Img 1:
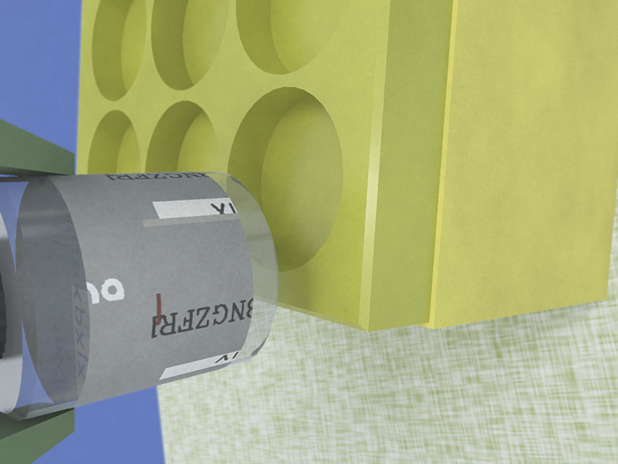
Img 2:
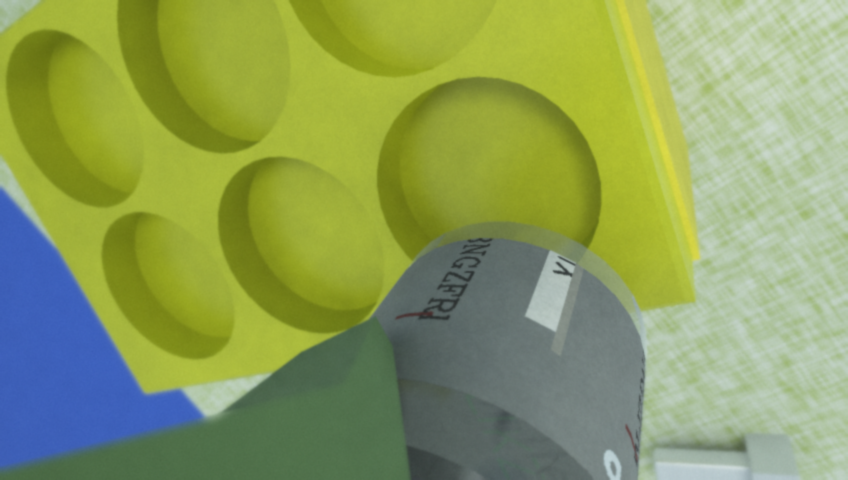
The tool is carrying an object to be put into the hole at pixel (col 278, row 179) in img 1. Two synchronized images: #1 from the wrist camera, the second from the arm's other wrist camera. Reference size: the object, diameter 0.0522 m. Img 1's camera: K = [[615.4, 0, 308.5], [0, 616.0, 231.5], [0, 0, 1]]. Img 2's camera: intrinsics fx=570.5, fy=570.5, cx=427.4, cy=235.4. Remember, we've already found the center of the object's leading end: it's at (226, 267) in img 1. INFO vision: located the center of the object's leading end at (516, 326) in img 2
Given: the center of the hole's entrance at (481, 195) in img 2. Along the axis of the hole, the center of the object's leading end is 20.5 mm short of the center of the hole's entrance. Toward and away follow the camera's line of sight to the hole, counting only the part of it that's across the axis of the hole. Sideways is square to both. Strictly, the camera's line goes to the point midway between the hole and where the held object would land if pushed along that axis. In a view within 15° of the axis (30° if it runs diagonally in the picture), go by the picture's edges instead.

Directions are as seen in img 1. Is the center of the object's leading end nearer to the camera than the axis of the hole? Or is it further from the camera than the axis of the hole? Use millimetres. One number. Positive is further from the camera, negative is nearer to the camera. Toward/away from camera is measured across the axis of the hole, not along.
-3

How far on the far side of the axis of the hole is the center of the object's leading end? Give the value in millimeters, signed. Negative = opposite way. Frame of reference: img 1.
-3

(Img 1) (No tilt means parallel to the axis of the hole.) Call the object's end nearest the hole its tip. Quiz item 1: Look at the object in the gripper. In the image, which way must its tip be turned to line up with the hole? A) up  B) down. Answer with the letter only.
B

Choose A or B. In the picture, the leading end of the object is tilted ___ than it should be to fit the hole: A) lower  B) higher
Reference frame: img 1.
B

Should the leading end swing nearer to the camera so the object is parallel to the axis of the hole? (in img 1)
No

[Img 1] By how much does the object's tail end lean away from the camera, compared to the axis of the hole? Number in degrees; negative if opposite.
2.5
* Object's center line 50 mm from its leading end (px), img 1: (32, 294)
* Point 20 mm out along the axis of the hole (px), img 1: (222, 175)
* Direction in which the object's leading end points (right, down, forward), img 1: [0.77, -0.08, 0.63]
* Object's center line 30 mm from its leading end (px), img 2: (475, 431)
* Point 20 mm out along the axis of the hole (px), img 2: (454, 226)
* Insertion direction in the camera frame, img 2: [0.36, -0.38, 0.85]
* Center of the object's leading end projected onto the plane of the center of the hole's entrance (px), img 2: (535, 283)
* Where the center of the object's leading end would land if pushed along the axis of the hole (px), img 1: (284, 264)
